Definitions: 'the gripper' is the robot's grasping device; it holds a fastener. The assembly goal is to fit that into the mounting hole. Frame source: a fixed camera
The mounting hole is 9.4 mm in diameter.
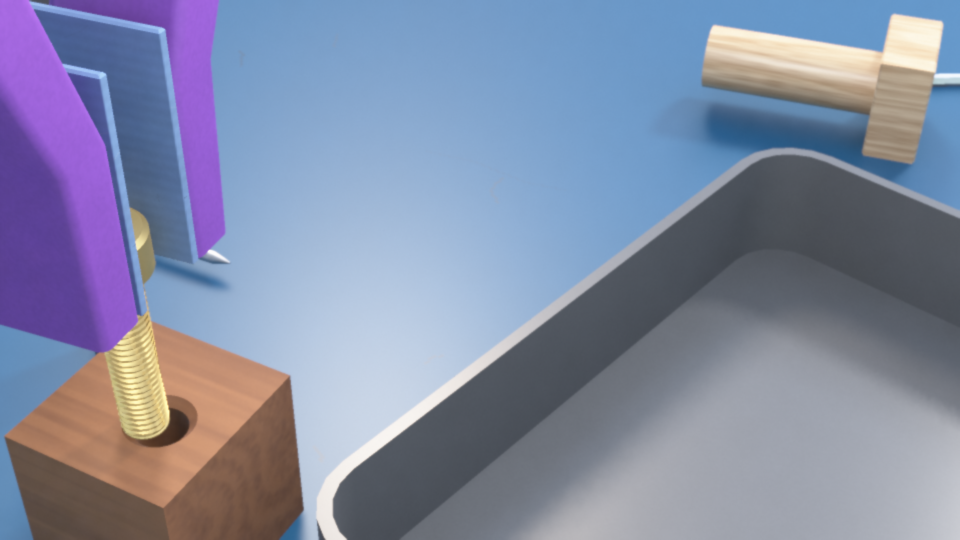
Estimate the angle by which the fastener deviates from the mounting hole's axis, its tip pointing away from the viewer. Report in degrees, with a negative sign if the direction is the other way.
6.0
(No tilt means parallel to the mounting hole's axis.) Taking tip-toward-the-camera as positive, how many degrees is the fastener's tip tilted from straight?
-6.0 degrees
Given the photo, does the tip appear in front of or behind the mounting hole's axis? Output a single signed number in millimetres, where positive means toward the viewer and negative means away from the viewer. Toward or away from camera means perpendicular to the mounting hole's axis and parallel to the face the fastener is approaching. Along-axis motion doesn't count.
0.3
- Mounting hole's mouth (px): (159, 420)
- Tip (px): (145, 422)
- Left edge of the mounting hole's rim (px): (130, 426)
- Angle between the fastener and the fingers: 8.4°
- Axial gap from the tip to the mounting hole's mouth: 0.5 mm
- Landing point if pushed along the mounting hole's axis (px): (146, 424)
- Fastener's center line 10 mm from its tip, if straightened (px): (137, 377)
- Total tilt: 6.1°
